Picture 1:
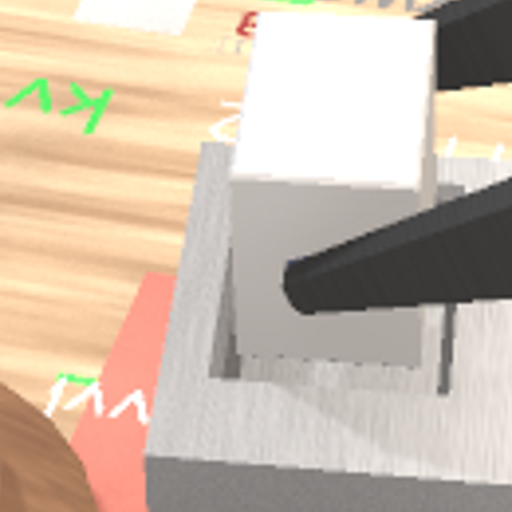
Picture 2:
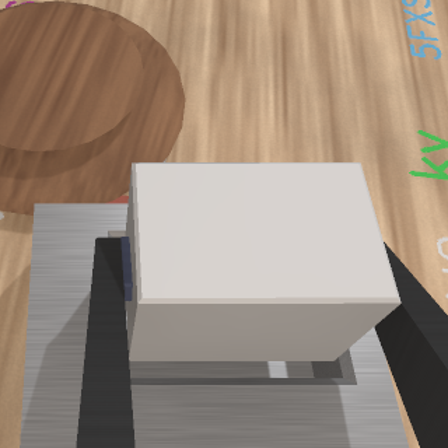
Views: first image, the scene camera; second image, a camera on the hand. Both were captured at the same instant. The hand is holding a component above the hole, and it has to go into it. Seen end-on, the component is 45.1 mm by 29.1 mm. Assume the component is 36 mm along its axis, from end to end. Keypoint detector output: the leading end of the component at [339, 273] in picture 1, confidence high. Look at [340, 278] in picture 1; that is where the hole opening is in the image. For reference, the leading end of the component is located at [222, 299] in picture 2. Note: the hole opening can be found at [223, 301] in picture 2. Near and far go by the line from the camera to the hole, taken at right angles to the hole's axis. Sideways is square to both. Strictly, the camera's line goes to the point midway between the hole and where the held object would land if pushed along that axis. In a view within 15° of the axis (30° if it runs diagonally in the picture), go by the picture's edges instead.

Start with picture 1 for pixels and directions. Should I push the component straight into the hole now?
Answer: Yes. It's lined up and straight, so slide it straight in.
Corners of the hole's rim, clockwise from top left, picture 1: [252, 178], [453, 191], [437, 387], [221, 370]
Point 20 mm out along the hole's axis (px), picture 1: [338, 180]
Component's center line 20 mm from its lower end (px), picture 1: [336, 176]
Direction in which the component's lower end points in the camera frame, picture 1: [0.10, 0.88, 0.46]
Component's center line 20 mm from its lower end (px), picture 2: [239, 263]
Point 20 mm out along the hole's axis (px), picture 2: [240, 266]
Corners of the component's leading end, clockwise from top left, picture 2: [127, 245], [305, 245], [328, 358], [131, 358]
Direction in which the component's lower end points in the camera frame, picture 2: [0.01, 0.54, 0.84]
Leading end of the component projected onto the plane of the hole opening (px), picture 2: [221, 301]
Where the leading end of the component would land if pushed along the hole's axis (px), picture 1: [339, 279]
